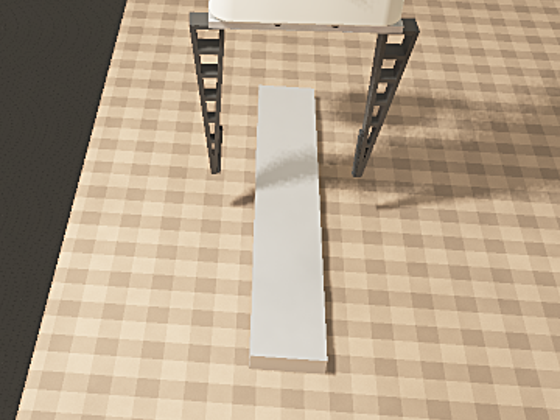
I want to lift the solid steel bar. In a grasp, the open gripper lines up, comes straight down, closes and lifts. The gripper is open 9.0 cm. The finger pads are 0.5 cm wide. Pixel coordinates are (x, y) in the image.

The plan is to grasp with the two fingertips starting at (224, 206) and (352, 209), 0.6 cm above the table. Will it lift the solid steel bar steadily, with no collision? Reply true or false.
true
